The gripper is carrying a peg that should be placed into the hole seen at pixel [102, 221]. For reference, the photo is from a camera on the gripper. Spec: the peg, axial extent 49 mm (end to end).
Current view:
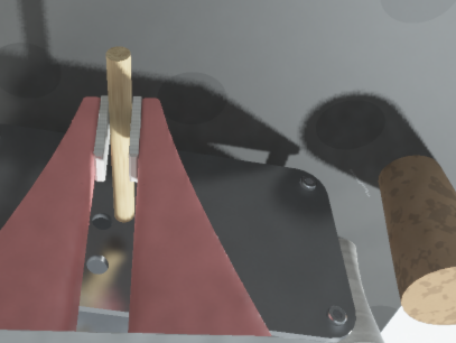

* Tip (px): (124, 214)
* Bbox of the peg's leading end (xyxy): [114, 206, 134, 222]
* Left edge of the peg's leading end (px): (114, 212)
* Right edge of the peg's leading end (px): (134, 215)
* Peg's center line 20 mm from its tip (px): (122, 155)
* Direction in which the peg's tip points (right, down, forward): [0.00, 0.80, 0.60]
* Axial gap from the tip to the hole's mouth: 0.006 m
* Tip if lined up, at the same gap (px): (105, 205)
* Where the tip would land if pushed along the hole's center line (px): (120, 229)
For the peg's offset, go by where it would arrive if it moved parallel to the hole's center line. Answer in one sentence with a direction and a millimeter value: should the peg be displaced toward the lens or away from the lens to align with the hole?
It should be displaced 1 mm away from the lens.
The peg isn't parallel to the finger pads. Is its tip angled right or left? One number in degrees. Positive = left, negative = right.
0
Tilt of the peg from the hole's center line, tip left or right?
Right
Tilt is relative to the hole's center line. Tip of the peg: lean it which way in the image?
Left
